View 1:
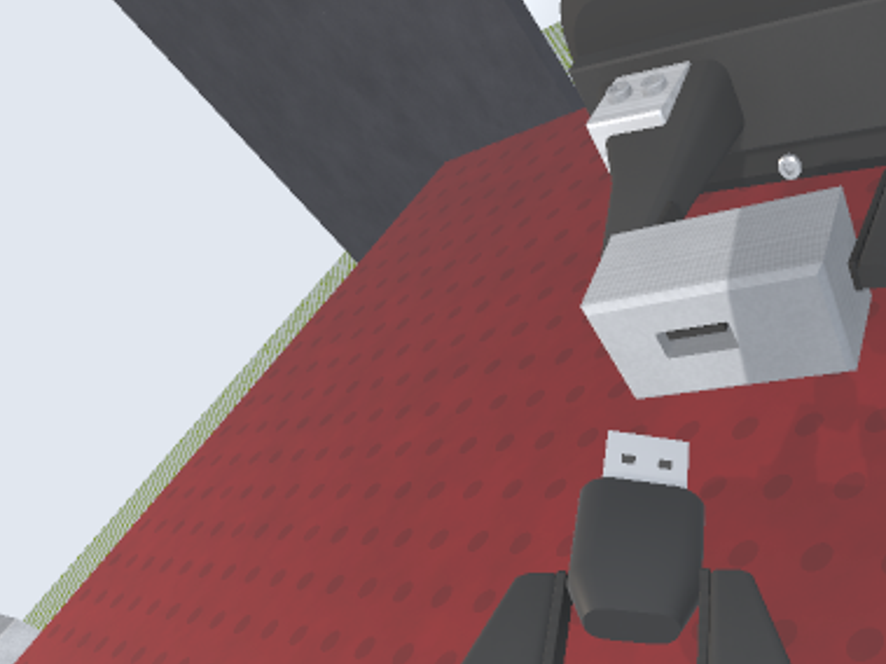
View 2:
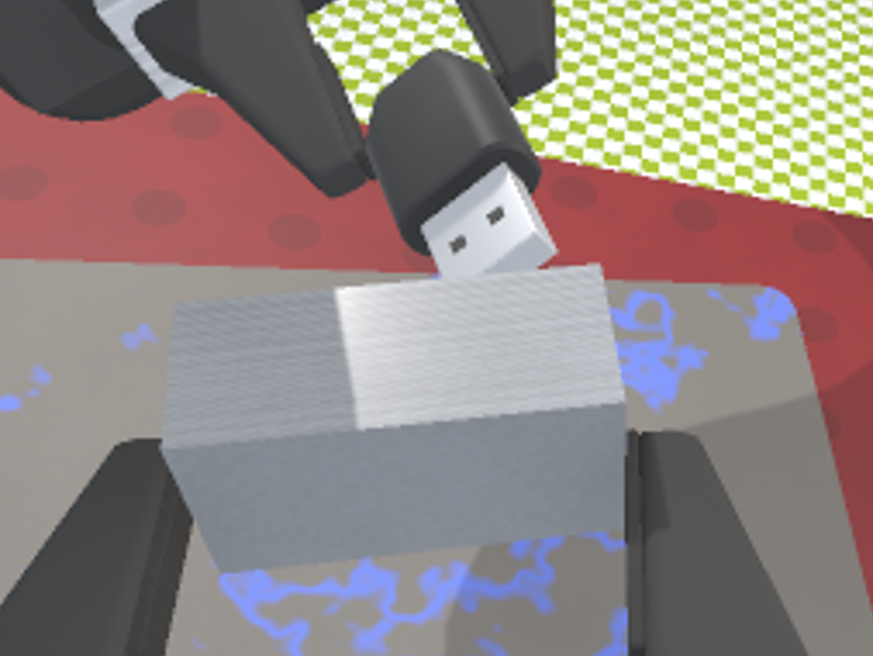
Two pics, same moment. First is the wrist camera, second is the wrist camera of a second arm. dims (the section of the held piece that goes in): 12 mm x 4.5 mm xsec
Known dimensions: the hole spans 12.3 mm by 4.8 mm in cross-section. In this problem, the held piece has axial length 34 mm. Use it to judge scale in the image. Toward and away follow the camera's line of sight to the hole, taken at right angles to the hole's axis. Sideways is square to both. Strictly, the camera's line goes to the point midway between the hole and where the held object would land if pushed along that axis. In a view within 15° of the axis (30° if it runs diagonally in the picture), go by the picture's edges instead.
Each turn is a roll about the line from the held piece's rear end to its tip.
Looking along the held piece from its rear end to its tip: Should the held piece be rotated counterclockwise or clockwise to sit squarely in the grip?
Counterclockwise
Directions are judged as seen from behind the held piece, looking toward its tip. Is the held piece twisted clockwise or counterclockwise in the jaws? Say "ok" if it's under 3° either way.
Clockwise
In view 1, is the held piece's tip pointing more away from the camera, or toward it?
Away
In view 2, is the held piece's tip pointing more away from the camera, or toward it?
Toward
